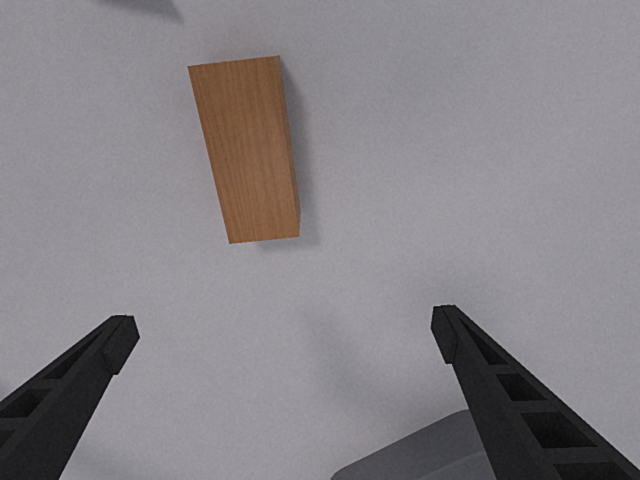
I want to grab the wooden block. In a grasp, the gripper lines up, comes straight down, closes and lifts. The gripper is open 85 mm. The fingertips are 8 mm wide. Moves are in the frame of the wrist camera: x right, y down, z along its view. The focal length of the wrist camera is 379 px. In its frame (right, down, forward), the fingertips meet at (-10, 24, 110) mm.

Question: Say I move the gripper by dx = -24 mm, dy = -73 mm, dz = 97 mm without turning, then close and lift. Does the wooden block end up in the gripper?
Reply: Yes
